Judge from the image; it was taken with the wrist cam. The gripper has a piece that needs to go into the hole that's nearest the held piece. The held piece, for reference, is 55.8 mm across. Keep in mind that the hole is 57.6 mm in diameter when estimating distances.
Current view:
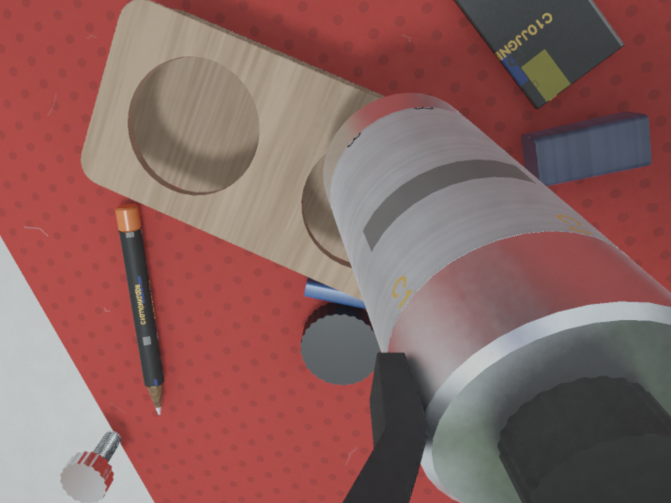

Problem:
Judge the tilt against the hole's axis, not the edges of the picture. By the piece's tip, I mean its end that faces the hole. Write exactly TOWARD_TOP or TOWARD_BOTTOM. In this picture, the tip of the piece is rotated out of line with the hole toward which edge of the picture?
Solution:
TOWARD_TOP

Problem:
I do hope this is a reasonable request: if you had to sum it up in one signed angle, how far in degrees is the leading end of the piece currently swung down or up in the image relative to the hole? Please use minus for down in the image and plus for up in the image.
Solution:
+13°

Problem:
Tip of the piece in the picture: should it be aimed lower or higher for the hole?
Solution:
lower

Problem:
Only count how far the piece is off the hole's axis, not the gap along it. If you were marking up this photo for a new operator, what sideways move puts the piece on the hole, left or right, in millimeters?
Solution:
Left, 7.9 mm

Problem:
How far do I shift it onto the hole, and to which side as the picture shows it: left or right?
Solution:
7.9 mm to the left

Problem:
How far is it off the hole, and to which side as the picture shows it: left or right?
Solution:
7.9 mm to the right

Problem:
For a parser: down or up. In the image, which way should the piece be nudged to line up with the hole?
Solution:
down

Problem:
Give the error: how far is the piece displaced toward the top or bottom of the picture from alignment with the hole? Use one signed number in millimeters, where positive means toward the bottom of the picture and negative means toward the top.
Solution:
-19.8 mm

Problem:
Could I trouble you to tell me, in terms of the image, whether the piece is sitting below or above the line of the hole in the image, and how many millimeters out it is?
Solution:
Above, 19.8 mm

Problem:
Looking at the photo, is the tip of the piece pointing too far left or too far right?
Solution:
It's pointing too far left.
